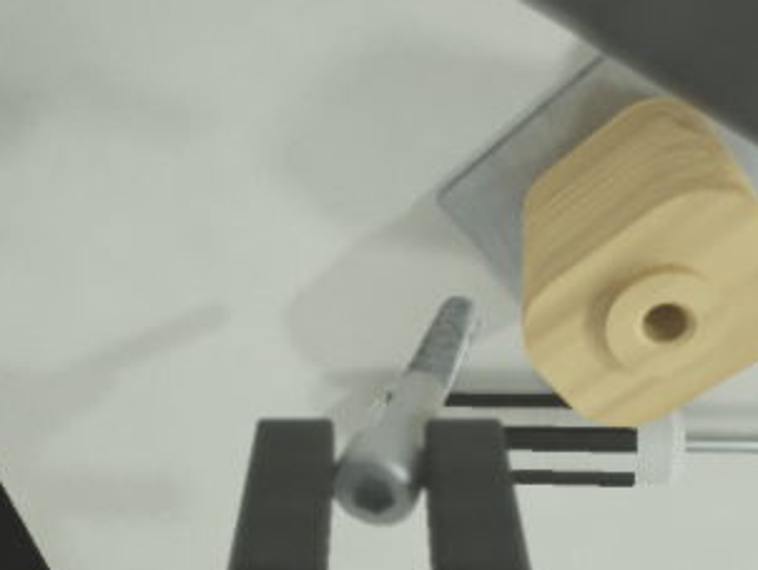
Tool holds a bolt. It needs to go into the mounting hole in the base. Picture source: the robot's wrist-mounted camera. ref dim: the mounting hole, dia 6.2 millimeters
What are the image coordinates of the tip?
(460, 314)
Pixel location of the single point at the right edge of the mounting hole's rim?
(689, 324)
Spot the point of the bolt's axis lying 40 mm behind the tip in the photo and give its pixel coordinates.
(374, 486)
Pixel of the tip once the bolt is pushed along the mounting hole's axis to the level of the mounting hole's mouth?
(461, 308)
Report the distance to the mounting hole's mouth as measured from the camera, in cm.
12.4 cm
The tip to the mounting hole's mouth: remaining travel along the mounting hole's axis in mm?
1.8 mm
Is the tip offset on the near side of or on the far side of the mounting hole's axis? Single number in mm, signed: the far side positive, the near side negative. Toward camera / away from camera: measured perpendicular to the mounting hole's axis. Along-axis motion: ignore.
-5.8
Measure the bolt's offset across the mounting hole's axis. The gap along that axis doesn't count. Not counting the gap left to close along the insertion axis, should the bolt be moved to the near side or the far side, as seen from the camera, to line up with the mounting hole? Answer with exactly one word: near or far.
far
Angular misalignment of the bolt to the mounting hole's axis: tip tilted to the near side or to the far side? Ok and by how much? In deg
far side, 2°
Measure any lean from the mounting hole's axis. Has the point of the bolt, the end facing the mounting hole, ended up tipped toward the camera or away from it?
Away from it
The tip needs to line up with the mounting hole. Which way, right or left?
right
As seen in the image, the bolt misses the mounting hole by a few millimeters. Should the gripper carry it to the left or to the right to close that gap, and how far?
To the right, 27.7 mm
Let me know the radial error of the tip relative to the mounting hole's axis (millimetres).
28.3 mm
